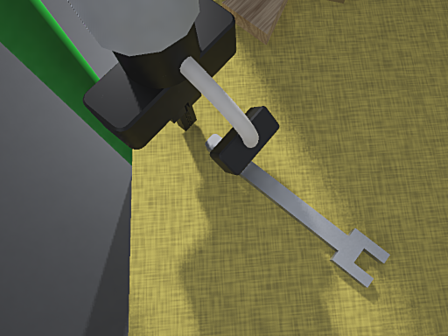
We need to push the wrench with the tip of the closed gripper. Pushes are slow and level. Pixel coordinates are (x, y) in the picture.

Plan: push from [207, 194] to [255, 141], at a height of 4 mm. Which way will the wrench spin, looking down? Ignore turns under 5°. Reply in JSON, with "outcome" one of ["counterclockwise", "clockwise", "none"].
{"outcome": "clockwise"}
